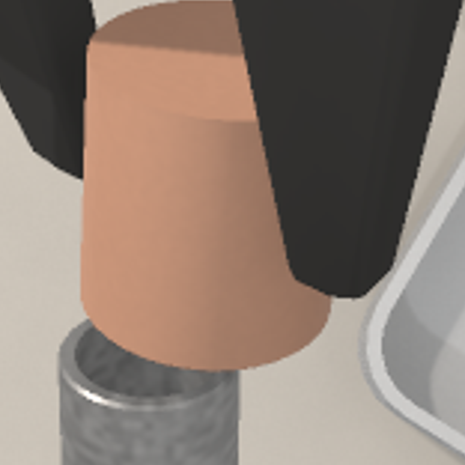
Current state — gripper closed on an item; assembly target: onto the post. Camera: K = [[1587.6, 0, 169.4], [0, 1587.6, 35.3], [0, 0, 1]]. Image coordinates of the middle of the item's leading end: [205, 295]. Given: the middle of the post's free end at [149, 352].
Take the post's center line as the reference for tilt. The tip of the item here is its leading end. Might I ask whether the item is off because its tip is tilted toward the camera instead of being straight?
No

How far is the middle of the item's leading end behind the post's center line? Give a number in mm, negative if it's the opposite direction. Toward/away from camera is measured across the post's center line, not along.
-0.2

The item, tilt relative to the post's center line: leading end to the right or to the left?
Left

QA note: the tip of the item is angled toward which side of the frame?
Left
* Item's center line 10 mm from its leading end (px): [213, 177]
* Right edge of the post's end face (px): [240, 352]
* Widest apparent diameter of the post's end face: 182 px
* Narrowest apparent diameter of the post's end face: 106 px
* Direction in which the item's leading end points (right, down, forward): [-0.05, 0.90, 0.43]
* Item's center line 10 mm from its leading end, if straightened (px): [206, 174]
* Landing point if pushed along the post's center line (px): [204, 353]
